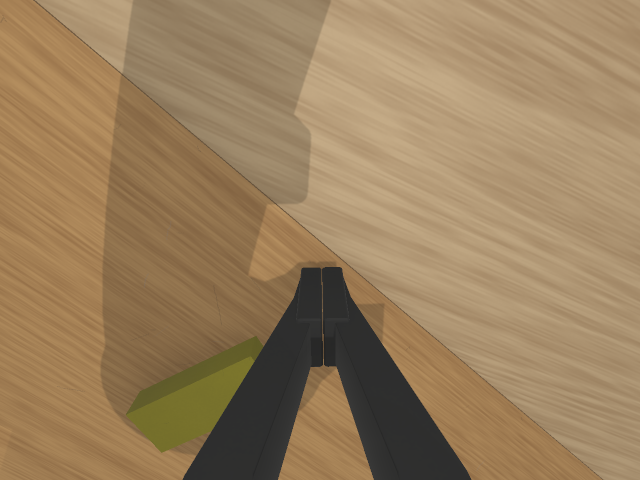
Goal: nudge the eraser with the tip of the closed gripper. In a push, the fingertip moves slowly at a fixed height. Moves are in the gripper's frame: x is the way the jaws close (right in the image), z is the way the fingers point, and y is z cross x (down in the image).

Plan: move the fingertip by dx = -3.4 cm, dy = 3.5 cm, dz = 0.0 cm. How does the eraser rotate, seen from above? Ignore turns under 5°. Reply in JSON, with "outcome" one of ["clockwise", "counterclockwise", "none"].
{"outcome": "none"}

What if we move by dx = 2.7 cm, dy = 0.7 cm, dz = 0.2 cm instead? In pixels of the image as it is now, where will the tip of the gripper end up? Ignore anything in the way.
[394, 299]

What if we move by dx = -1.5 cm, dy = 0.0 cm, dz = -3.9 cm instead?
[267, 356]
